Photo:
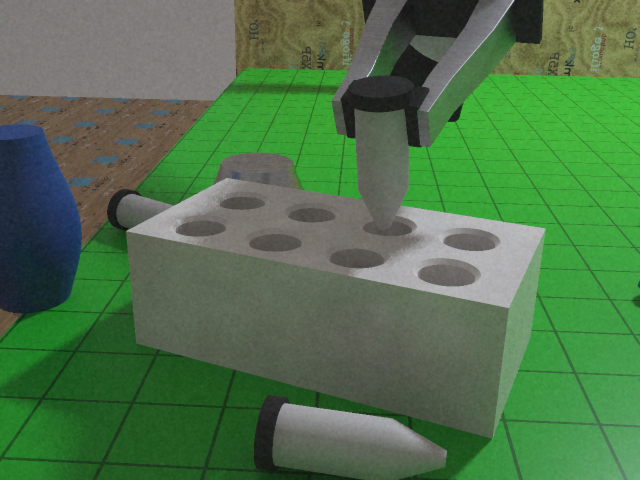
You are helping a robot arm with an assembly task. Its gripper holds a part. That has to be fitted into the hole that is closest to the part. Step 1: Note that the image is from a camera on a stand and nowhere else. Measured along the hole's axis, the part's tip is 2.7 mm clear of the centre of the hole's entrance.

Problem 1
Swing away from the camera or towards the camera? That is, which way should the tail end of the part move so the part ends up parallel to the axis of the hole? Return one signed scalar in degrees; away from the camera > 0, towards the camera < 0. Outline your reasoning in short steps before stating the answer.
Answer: Tip at (384, 227)
50 mm back along its center line: (381, 120)
If it were straight, that would be at (389, 115)
The difference has a component of 4.0 px towards the camera
At about 0.55 px/mm, that's 4.0 / 0.55 = 7.3 mm
Its tail end leans asin(7.3 / 50) = 8° that way, so its tip points away from the camera
So: 8

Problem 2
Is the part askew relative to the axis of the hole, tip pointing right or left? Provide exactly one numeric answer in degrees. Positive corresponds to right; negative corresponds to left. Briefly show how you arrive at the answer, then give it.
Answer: Tip at (384, 227)
50 mm back along its center line: (381, 120)
If it were straight, that would be at (389, 115)
The difference has a component of 7.6 px left
At about 2.44 px/mm, that's 7.6 / 2.44 = 3.1 mm
Its tail end leans asin(3.1 / 50) = 4° that way, so its tip points right
So: 4

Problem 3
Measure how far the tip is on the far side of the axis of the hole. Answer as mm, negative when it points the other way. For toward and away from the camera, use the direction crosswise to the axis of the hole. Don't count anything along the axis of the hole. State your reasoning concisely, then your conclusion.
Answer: Tip at (384, 227), hole at (387, 225)
Gap along the axis ≈ 2.7 mm
Pushed straight in, it lands at (383, 232)
Its miss has a component of 8.0 px towards the camera
Scale that way ≈ 0.81 px/mm
Offset = 8.0 / 0.81 = 9.9 mm
So: -9.9

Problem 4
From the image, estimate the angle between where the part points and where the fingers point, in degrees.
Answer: 75°
